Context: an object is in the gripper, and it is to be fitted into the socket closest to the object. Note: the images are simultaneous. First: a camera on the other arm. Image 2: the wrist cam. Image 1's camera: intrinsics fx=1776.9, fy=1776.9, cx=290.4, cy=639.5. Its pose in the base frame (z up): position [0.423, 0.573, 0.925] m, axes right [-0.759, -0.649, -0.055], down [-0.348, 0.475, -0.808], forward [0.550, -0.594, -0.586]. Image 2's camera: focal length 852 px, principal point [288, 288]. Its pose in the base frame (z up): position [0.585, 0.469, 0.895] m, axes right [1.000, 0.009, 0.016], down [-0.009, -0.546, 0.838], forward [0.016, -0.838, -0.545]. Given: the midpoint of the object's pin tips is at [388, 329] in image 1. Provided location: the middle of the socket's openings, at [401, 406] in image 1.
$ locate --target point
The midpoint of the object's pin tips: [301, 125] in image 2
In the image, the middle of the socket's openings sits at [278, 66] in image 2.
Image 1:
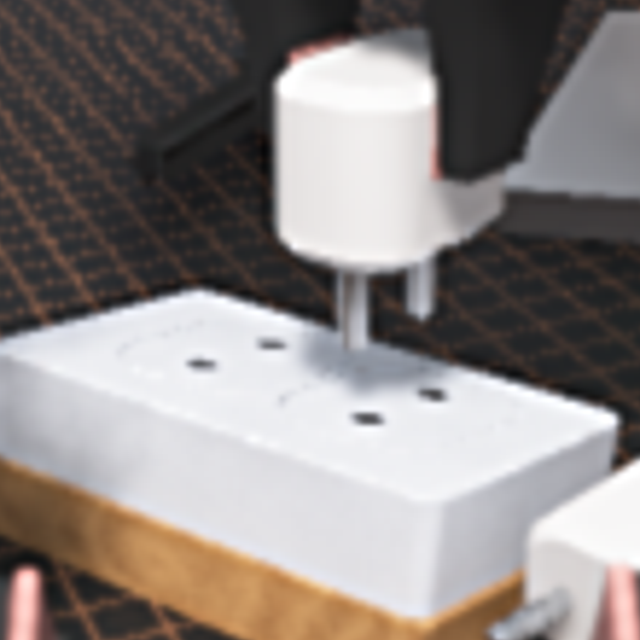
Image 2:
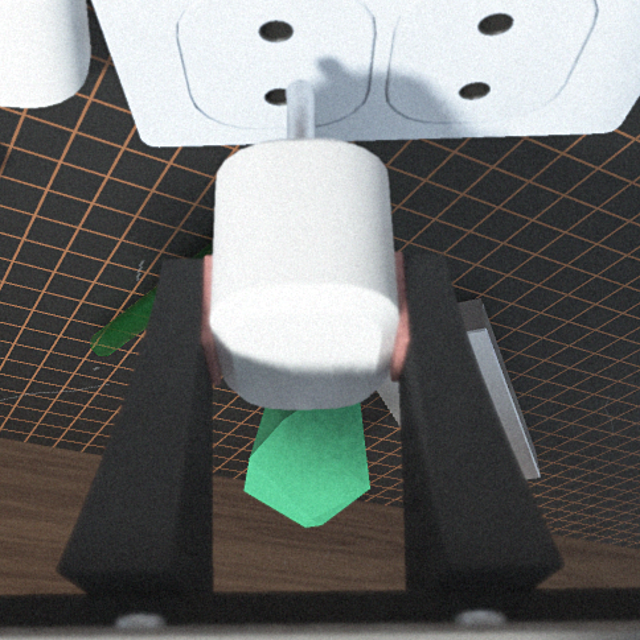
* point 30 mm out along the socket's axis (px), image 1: [420, 228]
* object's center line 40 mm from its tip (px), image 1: [396, 85]
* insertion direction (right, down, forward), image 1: [-0.08, 0.89, 0.44]
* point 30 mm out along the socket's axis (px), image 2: [281, 221]
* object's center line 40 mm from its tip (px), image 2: [304, 340]
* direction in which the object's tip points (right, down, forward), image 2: [-0.01, -0.88, 0.48]
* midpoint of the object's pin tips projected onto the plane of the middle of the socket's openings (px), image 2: [299, 62]
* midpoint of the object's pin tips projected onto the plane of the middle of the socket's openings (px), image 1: [380, 402]
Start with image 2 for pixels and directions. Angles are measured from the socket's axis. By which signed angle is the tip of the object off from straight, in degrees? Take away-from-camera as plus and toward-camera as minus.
+8°
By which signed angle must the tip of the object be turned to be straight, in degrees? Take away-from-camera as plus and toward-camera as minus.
-8°
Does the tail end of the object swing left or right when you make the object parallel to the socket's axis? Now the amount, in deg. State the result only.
right, 1°
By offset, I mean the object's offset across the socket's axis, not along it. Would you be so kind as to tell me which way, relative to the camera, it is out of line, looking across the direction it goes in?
Toward the camera
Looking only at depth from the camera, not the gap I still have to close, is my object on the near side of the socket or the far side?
It's on the near side.
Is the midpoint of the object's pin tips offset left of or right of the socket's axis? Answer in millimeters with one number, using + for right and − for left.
+3.7
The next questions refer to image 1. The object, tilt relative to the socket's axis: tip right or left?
right
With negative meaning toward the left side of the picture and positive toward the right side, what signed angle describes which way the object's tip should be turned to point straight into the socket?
-4°
